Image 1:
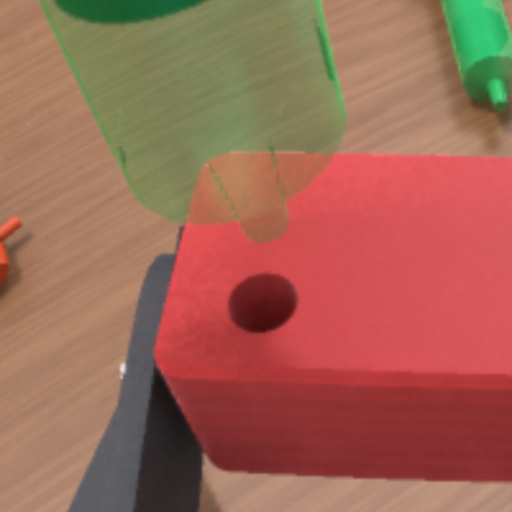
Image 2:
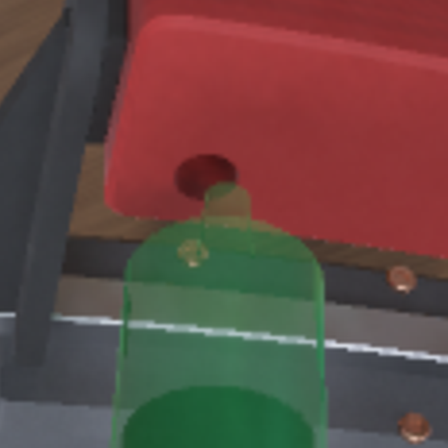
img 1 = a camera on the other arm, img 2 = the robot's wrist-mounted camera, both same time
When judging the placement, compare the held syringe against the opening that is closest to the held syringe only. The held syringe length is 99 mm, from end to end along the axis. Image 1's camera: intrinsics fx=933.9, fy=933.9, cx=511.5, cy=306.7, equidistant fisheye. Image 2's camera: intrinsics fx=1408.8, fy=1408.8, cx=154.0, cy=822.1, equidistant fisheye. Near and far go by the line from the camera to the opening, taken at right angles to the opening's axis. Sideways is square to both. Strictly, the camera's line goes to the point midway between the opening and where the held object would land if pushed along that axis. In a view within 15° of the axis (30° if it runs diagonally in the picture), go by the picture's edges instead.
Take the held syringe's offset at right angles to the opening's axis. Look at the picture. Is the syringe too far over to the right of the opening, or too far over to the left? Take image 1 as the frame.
right

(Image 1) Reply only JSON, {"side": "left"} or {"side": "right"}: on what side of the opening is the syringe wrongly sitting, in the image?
{"side": "right"}

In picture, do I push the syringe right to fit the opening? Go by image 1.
No

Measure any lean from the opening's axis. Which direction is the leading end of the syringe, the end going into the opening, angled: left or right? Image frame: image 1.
right

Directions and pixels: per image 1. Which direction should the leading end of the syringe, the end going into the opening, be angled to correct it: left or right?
left

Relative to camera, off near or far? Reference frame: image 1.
Far
